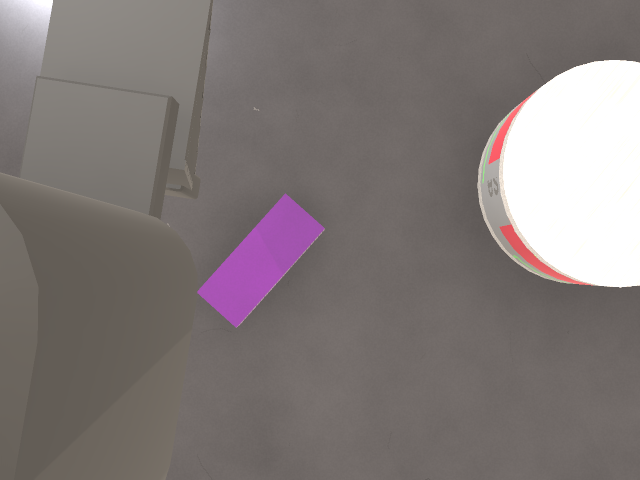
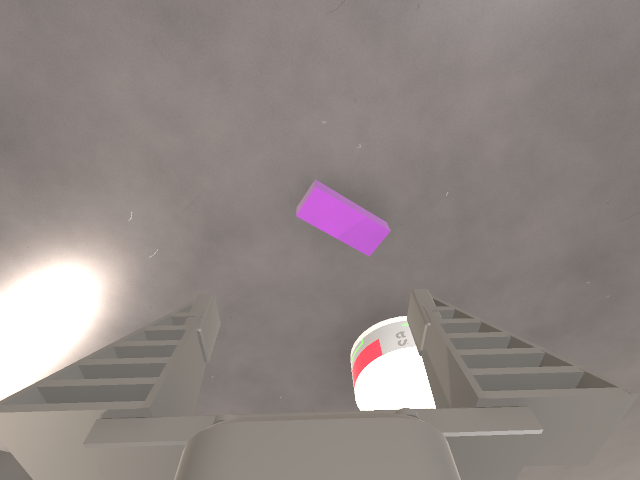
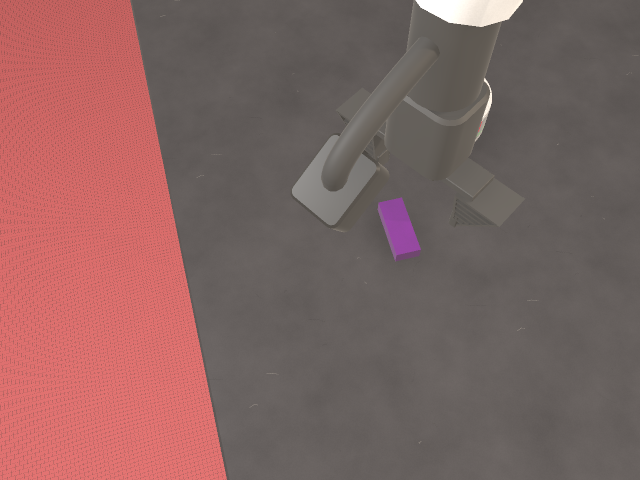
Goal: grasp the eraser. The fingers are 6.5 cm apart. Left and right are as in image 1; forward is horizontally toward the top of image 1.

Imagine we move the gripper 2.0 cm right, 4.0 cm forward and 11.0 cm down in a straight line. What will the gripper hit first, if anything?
The eraser
